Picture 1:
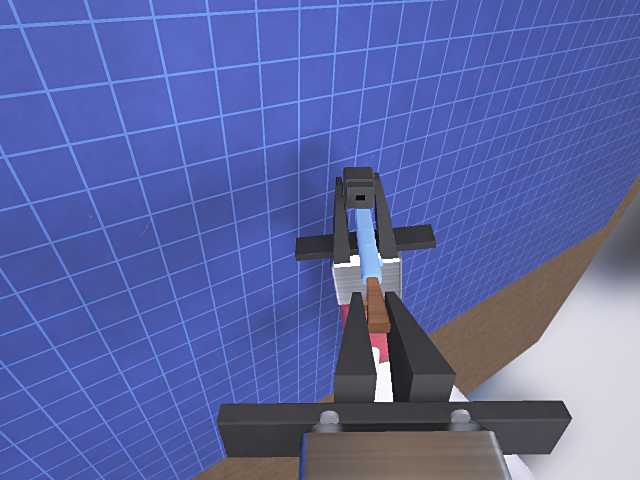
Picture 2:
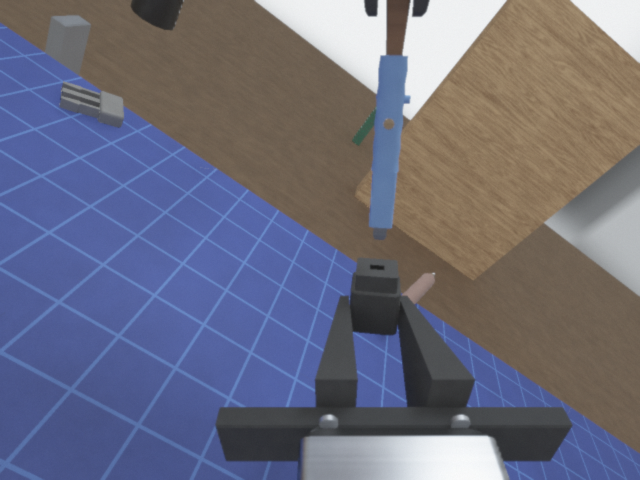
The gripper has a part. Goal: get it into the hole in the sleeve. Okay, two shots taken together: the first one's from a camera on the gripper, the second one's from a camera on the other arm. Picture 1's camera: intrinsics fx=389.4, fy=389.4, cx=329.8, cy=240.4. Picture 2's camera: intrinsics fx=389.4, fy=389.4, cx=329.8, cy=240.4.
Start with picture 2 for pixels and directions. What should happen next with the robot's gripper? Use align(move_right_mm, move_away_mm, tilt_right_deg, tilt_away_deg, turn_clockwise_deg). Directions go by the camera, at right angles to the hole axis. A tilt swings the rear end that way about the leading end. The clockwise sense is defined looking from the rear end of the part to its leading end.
align(0.1, 0.3, 0, 0, 0)

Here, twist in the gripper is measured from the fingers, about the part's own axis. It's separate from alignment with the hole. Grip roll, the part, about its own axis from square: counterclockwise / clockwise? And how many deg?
Can't tell exactly from this view: probably between 4 degrees clockwise and 28 degrees counterclockwise. A closer look or another angle would help.

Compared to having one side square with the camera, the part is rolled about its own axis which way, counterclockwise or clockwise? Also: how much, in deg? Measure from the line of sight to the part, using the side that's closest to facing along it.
Hard to tell from this view: probably between 22 degrees clockwise and 13 degrees counterclockwise. I'd look again from closer, or from another side.
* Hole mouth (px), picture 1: (360, 197)
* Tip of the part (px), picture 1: (361, 208)
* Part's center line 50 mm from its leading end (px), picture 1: (370, 268)
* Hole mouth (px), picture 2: (377, 267)
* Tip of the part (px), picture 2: (379, 238)
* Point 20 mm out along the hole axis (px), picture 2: (381, 216)
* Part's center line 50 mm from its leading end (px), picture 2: (391, 83)
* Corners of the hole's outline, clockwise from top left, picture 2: (370, 264), (384, 265), (384, 270), (369, 269)
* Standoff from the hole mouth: 11.6 mm
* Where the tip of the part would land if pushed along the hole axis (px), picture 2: (376, 267)
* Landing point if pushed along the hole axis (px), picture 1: (360, 198)
